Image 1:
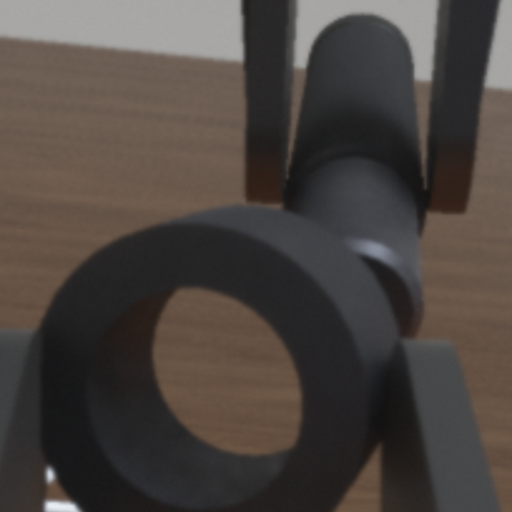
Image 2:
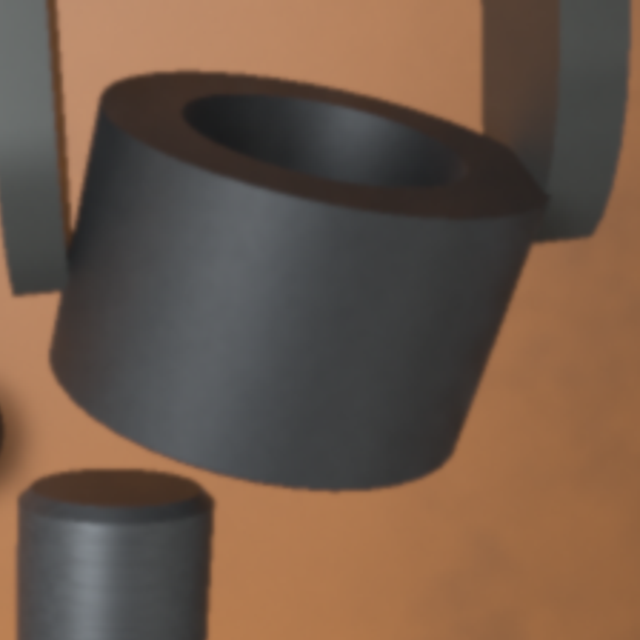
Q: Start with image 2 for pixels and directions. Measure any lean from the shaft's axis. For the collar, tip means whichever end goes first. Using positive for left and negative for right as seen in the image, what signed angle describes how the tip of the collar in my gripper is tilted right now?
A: 11°
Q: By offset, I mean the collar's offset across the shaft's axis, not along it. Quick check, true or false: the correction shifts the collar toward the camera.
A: True
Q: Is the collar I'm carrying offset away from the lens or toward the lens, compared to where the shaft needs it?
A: It's offset away from the lens.
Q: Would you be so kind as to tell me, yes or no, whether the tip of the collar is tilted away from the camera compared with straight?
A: Yes
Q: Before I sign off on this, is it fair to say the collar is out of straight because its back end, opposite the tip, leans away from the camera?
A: No
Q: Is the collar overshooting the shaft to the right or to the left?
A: right
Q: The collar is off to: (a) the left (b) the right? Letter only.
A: b
